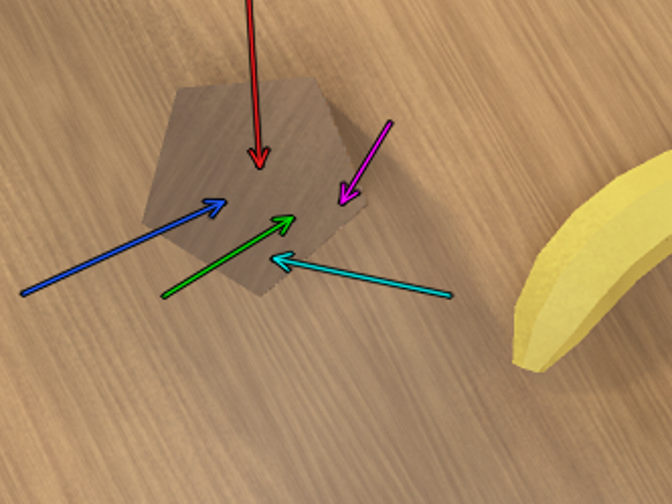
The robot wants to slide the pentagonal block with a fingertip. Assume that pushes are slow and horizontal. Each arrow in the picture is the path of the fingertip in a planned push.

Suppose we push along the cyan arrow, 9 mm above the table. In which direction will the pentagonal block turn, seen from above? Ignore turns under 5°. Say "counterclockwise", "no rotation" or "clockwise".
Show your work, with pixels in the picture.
The push goes from (449, 295) to (274, 258).
In the picture, it goes mostly left.
The center of mass is at (261, 179). Projected to the push's height, it's at (267, 180).
The push's line passes below the center of mass.
Pushing left, below the center of mass, turns it clockwise.
Answer: clockwise
